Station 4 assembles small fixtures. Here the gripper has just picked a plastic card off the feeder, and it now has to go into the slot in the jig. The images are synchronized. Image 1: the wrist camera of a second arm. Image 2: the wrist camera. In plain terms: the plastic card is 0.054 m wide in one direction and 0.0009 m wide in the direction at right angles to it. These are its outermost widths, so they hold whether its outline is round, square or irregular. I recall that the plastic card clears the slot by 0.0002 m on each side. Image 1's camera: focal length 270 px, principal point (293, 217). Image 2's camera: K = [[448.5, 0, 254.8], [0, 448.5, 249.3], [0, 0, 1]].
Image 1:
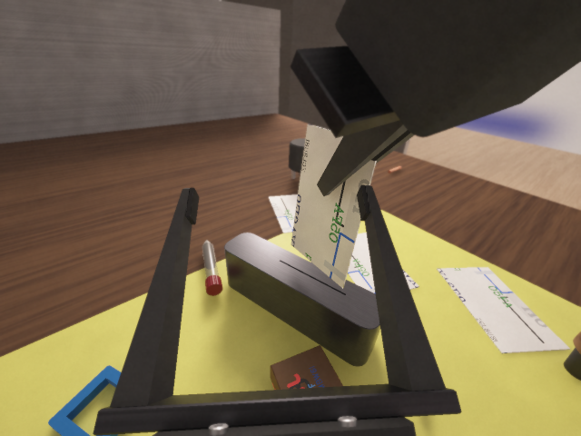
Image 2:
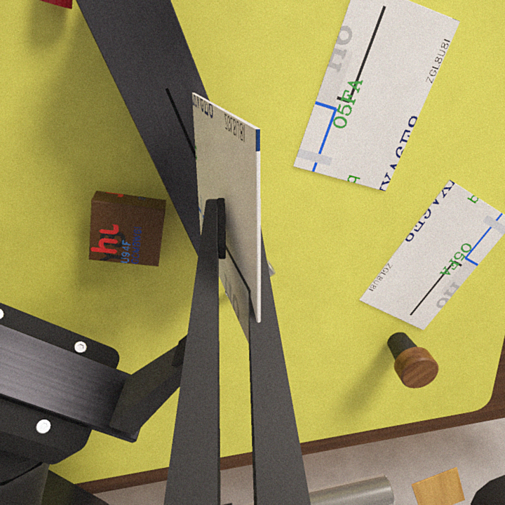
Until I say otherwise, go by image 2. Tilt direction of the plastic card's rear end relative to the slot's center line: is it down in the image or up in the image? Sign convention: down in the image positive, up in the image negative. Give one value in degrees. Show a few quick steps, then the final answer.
Tip at (197, 167)
50 mm back along its center line: (224, 207)
If it were straight, that would be at (203, 217)
The difference has a component of 8.1 px up in the image
At about 3.3 px/mm, that's 8.1 / 3.3 = 2.5 mm
Its rear end leans asin(2.5 / 50) = 3° that way, so its tip points down in the image
=> -3
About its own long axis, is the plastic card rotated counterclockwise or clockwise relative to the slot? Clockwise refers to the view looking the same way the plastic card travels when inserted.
clockwise
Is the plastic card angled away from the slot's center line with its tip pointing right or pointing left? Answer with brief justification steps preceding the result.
Tip at (197, 167)
50 mm back along its center line: (224, 207)
If it were straight, that would be at (203, 217)
The difference has a component of 21.3 px right
At about 3.55 px/mm, that's 21.3 / 3.55 = 6.0 mm
Its rear end leans asin(6.0 / 50) = 7° that way, so its tip points left
=> left
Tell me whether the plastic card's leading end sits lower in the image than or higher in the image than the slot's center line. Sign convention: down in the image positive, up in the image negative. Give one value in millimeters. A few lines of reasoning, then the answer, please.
Tip at (197, 167), slot at (194, 154)
Gap along the axis ≈ 12.3 mm
Pushed straight in, it lands at (196, 159)
Its miss has a component of 4.4 px down in the image
Scale that way ≈ 2.45 px/mm
Offset = 4.4 / 2.45 = 1.8 mm
=> 1.8
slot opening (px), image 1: (310, 276)
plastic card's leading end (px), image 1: (314, 264)
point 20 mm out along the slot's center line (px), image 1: (313, 254)
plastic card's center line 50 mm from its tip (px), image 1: (327, 195)
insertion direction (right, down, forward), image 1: [-0.05, 0.85, 0.53]
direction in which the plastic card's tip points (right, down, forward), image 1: [-0.12, 0.89, 0.43]
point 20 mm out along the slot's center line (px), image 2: (196, 169)
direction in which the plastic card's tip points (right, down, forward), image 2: [-0.26, -0.39, 0.88]
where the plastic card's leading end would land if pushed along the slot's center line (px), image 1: (312, 277)
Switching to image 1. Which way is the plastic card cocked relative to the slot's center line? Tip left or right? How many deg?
left, 3°
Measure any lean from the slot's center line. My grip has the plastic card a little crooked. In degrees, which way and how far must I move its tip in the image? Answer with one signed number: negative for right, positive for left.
-3°
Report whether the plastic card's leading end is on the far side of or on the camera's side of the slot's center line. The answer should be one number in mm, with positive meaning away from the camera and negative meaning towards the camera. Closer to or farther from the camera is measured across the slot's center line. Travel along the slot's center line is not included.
-0.9
